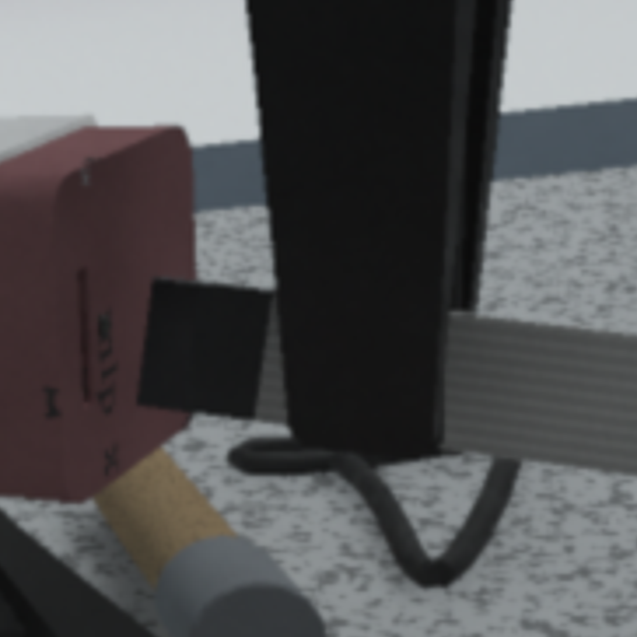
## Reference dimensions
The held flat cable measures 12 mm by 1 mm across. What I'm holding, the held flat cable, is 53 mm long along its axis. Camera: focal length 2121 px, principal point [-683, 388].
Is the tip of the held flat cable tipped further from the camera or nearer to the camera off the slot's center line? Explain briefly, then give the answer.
If it were straight, the held flat cable would be seen about 69° from end-on
It's seen about 84° from end-on
Its tail end leans 84 - 69 = 15° further from the camera, so its tip points nearer to the camera
=> nearer
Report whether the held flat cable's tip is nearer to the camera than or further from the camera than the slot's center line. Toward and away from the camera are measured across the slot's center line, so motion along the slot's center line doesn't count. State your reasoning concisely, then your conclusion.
Tip at [144, 340], slot at [85, 337]
Gap along the axis ≈ 7.0 mm
Pushed straight in, it lands at [69, 337]
Its miss has a component of 16.2 px nearer to the camera
Scale that way ≈ 4.3 px/mm
Offset = 16.2 / 4.3 = 3.8 mm
=> nearer
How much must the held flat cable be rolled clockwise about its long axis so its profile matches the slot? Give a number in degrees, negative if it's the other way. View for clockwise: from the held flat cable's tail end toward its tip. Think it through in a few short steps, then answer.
Across its tip, its midline runs from [136, 403] to [152, 276]
Matched to the slot, that would run from [136, 403] to [152, 276]
So it's rolled about 0°
=> 0
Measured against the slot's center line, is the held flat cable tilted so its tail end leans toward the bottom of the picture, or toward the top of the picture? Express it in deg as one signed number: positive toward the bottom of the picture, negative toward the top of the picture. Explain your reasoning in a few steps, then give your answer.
Tip at [144, 340]
30 mm back along its center line: [521, 390]
If it were straight, that would be at [515, 357]
The difference has a component of 33.5 px toward the bottom of the picture
At about 12.11 px/mm, that's 33.5 / 12.11 = 2.8 mm
Its tail end leans asin(2.8 / 30) = 5° that way, so its tip points toward the top of the picture
=> 5
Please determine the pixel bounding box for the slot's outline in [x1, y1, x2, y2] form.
[78, 269, 92, 405]
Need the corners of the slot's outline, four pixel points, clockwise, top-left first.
[78, 273], [86, 269], [92, 400], [85, 405]
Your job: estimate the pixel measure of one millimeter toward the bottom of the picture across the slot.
10.6
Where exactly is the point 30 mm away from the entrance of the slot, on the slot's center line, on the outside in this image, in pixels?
[434, 352]
